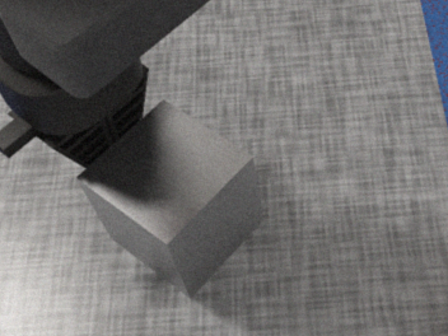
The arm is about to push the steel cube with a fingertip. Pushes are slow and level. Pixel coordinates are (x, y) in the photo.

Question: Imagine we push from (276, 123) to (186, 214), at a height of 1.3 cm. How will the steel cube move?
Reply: It slides along with almost no turn.
